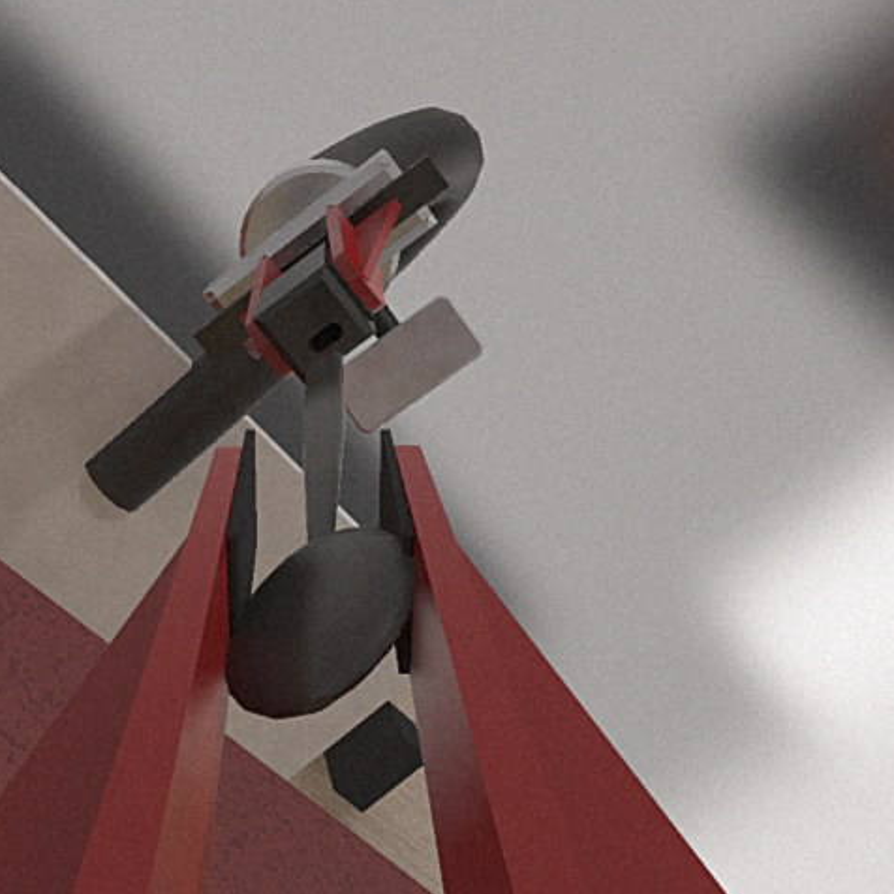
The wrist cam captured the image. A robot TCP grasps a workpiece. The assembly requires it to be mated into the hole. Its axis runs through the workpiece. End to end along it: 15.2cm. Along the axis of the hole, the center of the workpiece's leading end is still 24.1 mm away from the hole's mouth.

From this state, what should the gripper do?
Roll the workpiece 9.4 deg anticlockwise, as seen from its back end. Then push it straight in.
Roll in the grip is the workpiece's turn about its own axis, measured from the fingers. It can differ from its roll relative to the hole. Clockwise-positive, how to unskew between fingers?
+27.9°
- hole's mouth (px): [325, 337]
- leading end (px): [325, 359]
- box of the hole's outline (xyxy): [308, 322, 343, 352]
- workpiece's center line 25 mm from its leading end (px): [324, 386]
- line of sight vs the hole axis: 12.9 deg
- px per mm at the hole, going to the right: 3.5
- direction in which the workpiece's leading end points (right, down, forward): [0.01, -0.28, 0.96]
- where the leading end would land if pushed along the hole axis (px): [325, 338]
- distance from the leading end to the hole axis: 0 mm
